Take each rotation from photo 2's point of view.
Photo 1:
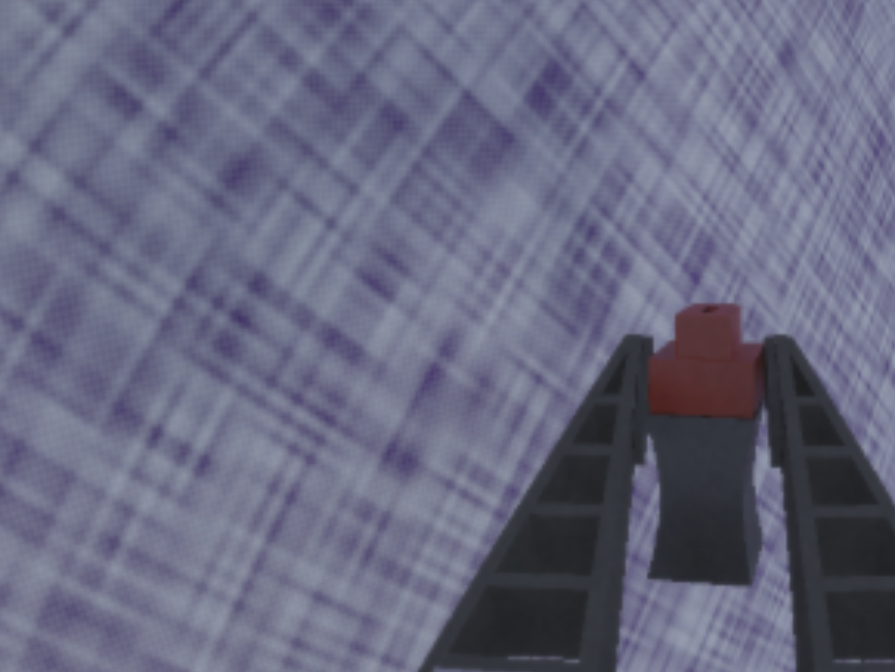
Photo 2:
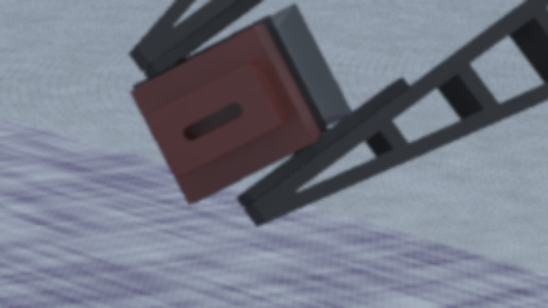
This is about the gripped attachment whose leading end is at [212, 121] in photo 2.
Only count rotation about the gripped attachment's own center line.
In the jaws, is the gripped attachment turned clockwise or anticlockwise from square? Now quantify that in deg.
clockwise, 9.2°
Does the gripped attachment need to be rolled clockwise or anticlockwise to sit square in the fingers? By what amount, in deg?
anticlockwise, 9.2°
